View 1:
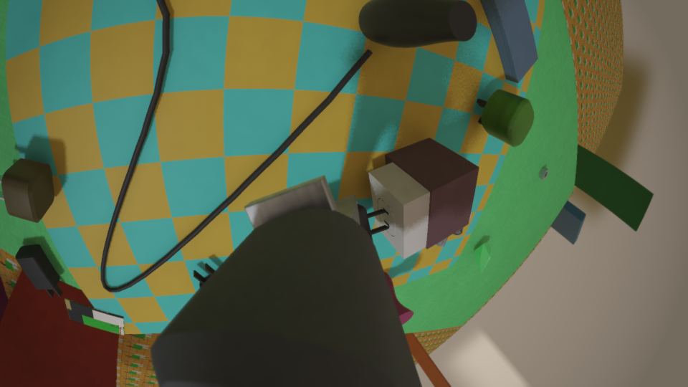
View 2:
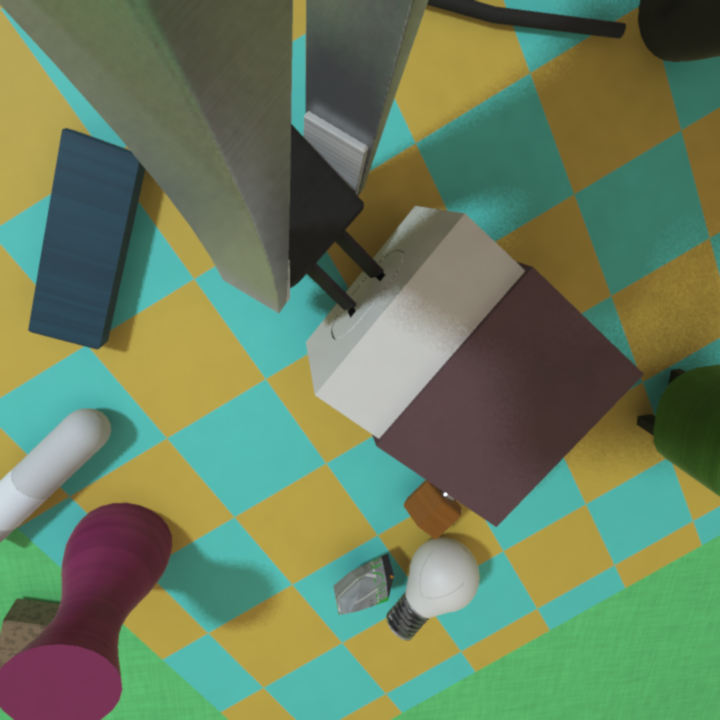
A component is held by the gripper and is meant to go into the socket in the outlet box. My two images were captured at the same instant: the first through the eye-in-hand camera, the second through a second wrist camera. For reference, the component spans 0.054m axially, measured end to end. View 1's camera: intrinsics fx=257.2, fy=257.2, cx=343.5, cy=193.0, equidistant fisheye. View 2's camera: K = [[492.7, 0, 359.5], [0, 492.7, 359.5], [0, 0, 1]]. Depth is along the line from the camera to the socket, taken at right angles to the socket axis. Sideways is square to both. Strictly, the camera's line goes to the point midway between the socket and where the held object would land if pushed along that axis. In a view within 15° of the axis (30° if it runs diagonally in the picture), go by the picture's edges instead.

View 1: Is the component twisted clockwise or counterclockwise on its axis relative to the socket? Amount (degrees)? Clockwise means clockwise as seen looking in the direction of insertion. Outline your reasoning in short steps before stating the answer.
Across its tip, its midline runs from (384, 209) to (387, 227)
Matched to the socket, that would run from (386, 211) to (385, 225)
So it's rolled about 26° counterclockwise
Final answer: counterclockwise, 26°
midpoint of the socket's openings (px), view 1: (386, 217)
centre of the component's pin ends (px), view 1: (385, 218)
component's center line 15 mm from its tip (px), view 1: (367, 224)
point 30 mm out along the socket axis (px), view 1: (349, 234)
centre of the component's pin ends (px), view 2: (364, 291)
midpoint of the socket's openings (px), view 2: (365, 293)
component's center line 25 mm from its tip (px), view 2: (298, 224)
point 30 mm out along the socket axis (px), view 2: (278, 223)
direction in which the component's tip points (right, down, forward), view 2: [0.69, 0.66, 0.30]
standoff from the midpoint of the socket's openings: 1.0 mm
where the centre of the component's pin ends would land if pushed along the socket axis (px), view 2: (367, 293)
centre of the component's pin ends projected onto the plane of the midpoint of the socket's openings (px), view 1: (387, 218)
